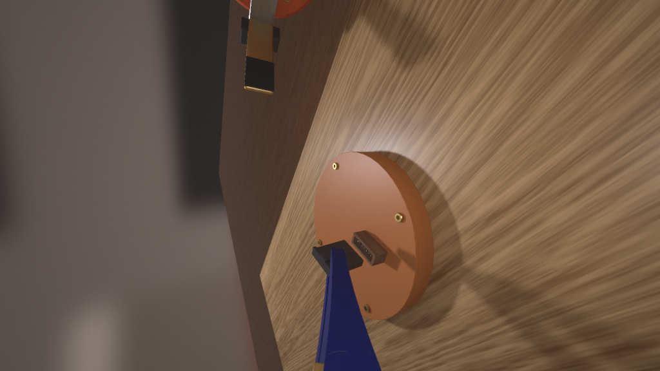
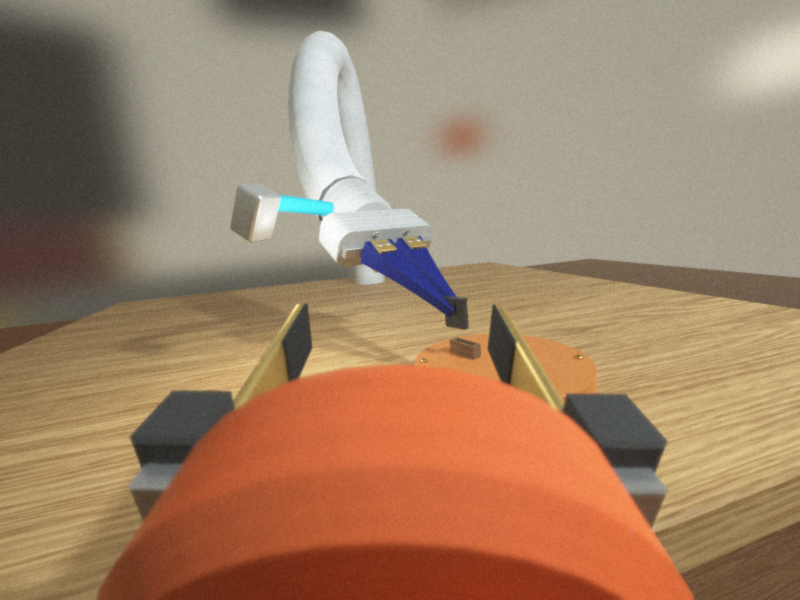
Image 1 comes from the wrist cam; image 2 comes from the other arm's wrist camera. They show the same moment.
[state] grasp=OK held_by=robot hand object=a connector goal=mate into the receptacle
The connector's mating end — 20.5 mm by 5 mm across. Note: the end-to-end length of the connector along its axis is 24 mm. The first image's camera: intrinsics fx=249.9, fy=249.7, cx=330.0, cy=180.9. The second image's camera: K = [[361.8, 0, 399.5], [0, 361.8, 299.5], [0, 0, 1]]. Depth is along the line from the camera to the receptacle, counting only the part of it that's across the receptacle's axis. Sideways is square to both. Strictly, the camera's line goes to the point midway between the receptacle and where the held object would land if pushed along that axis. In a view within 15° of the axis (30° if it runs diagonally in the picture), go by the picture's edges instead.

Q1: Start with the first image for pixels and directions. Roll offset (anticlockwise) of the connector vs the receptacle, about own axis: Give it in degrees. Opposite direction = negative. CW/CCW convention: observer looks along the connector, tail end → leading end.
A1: 0
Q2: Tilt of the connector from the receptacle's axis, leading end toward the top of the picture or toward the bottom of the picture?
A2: up
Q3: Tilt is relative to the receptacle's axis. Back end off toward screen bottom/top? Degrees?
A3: Toward screen bottom, 3°
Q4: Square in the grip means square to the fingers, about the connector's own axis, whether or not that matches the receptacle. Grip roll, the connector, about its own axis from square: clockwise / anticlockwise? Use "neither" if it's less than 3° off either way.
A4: neither
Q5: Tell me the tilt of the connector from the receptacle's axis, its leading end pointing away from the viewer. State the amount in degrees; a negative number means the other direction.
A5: 2
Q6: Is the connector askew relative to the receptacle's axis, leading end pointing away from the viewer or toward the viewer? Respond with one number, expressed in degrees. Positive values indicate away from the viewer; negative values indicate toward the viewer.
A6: 2
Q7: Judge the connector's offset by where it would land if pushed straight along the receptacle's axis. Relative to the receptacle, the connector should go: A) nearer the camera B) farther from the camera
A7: B
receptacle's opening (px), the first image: [362, 248]
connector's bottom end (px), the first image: [353, 252]
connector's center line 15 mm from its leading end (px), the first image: [333, 258]
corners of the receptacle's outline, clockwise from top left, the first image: [354, 235], [373, 256], [370, 262], [352, 242]
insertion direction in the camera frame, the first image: [0.86, -0.07, 0.51]
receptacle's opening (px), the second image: [464, 341]
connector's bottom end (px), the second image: [457, 327]
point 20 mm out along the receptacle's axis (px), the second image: [463, 317]
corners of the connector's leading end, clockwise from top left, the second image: [445, 326], [450, 325], [469, 328], [464, 330]
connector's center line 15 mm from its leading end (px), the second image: [455, 308]
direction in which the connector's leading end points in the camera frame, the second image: [0.10, 0.98, 0.16]
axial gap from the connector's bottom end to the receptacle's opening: 12 mm
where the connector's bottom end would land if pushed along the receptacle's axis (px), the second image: [457, 341]
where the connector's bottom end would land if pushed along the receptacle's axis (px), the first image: [367, 248]
